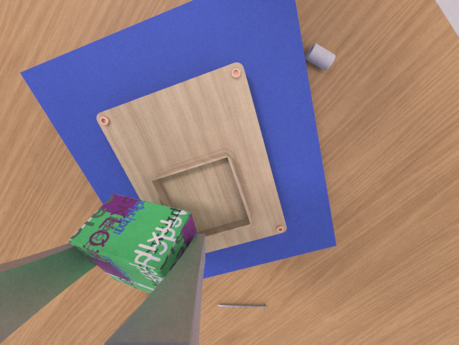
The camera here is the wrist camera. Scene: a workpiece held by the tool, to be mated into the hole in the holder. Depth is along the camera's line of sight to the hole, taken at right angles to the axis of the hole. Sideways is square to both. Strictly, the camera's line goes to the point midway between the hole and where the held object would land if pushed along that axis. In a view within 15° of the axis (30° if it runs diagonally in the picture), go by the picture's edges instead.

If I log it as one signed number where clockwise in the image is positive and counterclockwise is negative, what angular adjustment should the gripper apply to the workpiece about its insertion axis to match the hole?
-18°
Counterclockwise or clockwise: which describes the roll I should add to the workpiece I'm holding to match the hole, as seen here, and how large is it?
Counterclockwise, 18°.
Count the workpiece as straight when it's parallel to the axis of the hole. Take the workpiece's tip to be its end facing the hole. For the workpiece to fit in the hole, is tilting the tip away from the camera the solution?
Yes
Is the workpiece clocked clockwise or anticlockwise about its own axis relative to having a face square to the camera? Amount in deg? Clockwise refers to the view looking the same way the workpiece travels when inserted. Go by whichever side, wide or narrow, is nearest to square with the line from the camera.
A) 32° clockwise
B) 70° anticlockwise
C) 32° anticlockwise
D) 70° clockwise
C
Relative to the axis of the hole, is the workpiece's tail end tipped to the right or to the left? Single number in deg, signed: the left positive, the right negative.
8
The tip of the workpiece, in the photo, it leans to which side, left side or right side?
right
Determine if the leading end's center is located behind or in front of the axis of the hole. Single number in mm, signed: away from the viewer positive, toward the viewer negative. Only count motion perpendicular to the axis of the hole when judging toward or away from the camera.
14.6
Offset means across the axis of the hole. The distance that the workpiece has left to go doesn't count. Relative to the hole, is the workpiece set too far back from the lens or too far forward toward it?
Too far back from the lens, 14.6 mm.
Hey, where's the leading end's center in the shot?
(163, 226)
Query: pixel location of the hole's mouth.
(203, 203)
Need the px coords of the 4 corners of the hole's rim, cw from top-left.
(151, 181), (227, 157), (250, 224), (182, 242)
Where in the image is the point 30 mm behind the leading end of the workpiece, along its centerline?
(132, 275)
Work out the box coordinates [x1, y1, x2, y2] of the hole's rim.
[151, 157, 250, 242]
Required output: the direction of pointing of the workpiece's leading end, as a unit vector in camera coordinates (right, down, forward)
[0.30, -0.66, 0.69]
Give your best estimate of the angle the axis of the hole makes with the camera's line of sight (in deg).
31°
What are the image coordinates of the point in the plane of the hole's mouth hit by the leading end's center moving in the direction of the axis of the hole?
(171, 211)
